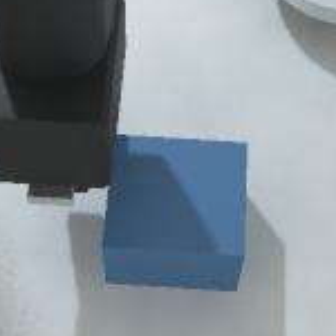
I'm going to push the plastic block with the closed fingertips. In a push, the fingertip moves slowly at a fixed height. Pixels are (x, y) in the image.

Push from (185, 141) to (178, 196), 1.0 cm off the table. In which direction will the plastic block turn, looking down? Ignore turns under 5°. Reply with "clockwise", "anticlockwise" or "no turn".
no turn
